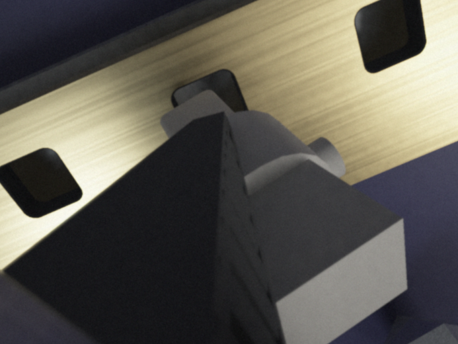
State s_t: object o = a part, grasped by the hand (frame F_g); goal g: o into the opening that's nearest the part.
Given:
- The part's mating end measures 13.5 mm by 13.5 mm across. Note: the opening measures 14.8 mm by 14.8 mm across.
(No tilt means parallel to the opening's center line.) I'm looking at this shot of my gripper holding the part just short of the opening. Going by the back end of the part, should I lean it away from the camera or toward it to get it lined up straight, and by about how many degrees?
Toward the camera, 13°
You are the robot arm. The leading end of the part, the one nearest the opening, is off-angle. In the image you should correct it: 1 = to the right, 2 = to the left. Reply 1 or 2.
1
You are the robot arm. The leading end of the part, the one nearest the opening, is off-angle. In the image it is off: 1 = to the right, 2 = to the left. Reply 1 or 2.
2
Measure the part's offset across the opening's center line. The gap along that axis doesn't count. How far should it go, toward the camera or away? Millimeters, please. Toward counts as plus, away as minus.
+0.9 mm
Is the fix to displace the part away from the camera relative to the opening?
No
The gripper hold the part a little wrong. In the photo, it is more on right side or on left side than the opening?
Left side
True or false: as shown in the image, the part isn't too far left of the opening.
False
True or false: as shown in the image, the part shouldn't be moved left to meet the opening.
True
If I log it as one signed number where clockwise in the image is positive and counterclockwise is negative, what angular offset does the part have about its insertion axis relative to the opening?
-2°
